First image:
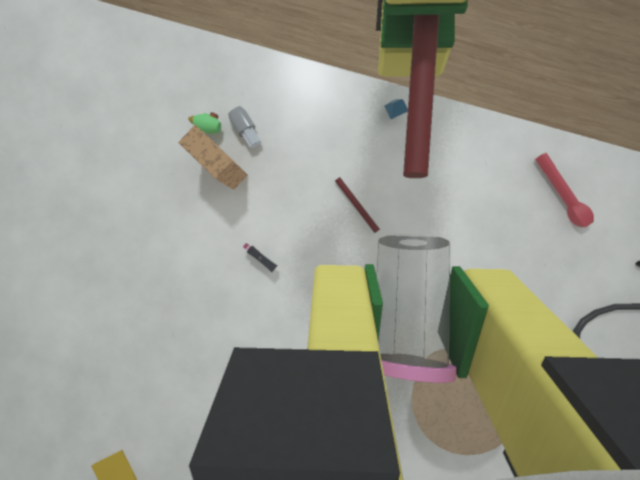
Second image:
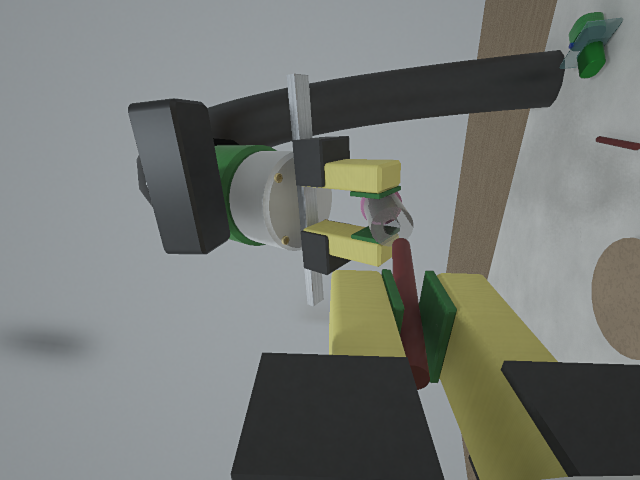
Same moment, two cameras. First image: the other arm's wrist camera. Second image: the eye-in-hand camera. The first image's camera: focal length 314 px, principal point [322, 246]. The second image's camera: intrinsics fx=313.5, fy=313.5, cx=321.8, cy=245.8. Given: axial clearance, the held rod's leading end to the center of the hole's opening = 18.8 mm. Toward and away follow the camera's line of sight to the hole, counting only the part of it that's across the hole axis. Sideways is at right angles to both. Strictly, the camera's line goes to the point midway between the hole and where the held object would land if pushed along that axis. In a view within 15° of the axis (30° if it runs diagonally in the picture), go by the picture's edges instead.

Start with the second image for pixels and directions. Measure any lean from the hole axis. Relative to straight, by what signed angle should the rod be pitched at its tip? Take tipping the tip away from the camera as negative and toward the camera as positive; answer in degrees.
+5°
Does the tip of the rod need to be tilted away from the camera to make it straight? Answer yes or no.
no
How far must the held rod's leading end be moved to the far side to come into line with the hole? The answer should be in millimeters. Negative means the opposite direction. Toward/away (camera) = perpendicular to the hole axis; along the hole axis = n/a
0
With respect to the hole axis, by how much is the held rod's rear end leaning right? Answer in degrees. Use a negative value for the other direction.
-9
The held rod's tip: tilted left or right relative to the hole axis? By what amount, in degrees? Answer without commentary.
Right, 9°
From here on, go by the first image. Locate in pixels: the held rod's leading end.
[415, 175]
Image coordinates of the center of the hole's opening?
[413, 242]
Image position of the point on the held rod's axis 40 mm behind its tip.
[425, 32]
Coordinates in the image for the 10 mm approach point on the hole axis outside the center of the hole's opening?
[414, 206]
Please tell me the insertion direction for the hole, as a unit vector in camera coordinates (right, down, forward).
[-0.10, 0.97, -0.20]
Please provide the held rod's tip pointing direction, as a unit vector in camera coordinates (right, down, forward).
[-0.08, 1.00, -0.03]
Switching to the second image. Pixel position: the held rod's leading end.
[401, 245]
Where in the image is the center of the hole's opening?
[391, 227]
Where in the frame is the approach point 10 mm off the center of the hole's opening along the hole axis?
[396, 236]
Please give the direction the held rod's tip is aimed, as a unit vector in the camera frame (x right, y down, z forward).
[0.19, -0.42, 0.89]
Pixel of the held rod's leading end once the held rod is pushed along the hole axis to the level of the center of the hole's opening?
[391, 227]
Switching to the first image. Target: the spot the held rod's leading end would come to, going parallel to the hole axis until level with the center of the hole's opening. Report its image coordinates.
[412, 242]
